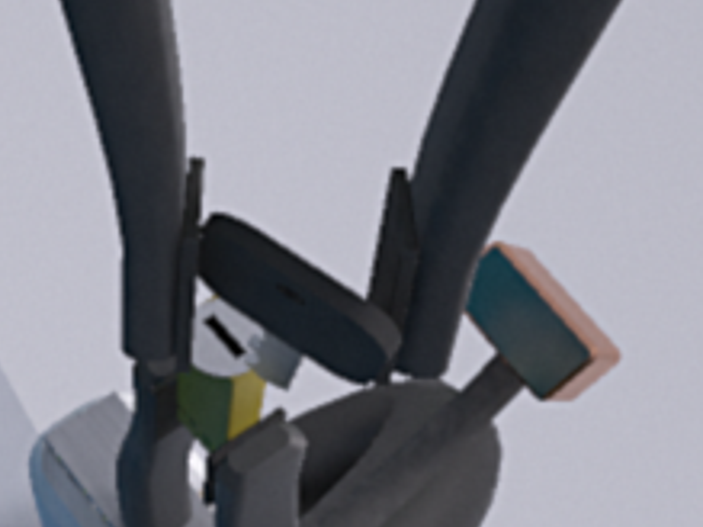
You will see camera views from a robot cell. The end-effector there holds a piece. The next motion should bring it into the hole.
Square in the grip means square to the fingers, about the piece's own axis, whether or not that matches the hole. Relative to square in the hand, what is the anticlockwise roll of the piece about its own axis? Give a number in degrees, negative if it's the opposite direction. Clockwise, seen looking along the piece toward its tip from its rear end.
-31
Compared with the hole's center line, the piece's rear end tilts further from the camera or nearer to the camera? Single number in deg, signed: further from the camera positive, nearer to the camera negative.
-16
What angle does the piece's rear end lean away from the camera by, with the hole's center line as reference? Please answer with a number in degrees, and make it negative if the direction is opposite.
-16
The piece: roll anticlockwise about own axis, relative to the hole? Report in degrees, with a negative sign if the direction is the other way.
18
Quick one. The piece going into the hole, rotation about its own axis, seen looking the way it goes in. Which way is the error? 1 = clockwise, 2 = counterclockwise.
2
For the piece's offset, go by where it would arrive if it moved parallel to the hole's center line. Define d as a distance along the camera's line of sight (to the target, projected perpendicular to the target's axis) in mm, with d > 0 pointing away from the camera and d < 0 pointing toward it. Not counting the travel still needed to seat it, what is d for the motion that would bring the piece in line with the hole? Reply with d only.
8.5
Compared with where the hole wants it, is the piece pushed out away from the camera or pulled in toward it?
Pulled in
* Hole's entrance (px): [224, 336]
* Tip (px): [266, 375]
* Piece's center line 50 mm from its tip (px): [296, 288]
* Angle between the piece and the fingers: 34°
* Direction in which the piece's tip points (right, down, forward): [0.07, 0.19, 0.98]
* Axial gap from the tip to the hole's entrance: 4.1 mm
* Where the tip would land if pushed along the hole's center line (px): [264, 387]
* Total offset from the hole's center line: 11.2 mm
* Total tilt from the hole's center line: 16°
